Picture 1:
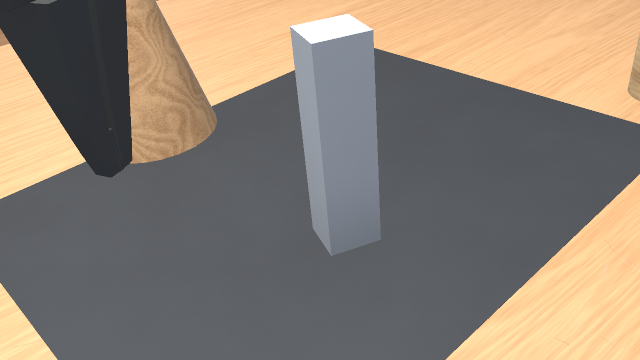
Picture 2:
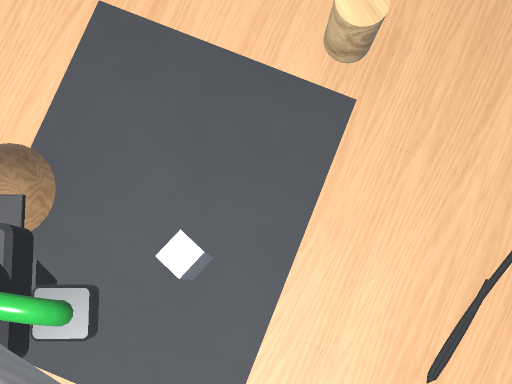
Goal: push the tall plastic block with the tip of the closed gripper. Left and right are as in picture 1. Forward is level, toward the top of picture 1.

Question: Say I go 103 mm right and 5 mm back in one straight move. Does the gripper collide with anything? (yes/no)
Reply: yes
